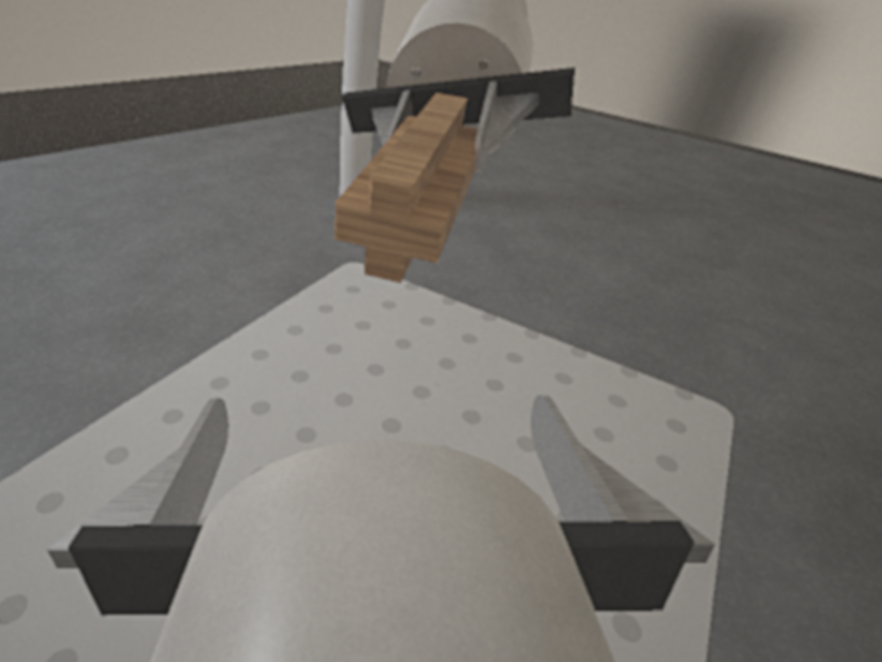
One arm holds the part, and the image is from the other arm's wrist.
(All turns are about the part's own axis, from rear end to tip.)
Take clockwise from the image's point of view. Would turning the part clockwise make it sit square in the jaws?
no

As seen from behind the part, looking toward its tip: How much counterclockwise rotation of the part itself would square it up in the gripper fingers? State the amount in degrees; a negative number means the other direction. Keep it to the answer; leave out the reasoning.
-14

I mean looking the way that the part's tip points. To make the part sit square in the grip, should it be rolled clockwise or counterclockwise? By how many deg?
clockwise, 14 deg

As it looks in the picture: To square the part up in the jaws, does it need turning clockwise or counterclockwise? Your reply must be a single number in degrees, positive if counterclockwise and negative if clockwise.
+14
